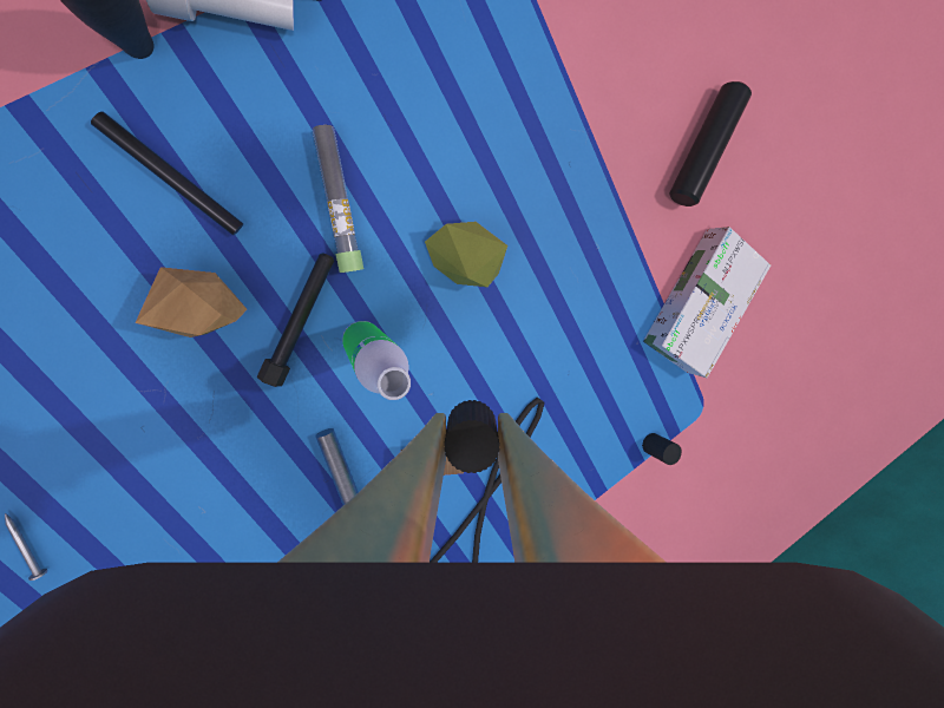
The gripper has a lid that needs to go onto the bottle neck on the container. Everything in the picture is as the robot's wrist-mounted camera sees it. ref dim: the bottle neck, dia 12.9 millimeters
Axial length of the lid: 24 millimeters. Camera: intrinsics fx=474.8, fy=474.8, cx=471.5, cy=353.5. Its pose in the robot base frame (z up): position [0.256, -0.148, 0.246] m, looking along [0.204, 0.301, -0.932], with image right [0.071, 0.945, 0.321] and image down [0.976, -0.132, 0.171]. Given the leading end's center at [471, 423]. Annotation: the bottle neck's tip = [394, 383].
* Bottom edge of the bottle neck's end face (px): [394, 400]
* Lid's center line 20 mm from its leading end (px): [471, 442]
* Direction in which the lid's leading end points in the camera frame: [0.00, -0.16, 0.99]
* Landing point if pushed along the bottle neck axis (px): [453, 405]
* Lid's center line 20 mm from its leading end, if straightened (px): [492, 442]

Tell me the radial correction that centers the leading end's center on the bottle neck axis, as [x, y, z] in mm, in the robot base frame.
[-12.6, -22.5, 0.0]

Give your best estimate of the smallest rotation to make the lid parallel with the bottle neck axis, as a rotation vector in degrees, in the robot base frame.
[-19, 2, 0]

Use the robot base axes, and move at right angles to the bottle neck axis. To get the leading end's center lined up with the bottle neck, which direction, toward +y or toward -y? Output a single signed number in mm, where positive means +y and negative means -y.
-23

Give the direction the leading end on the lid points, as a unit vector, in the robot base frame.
[0.04, 0.32, -0.95]

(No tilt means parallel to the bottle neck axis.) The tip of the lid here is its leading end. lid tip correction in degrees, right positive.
-19

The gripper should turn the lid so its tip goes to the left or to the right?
So the tip goes to the left.

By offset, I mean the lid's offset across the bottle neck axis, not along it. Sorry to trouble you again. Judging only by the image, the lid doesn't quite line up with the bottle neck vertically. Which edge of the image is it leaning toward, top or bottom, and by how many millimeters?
Bottom, 11 mm

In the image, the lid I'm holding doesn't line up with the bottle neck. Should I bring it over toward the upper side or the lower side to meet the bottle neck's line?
upper

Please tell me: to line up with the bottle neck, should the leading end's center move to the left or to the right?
Left
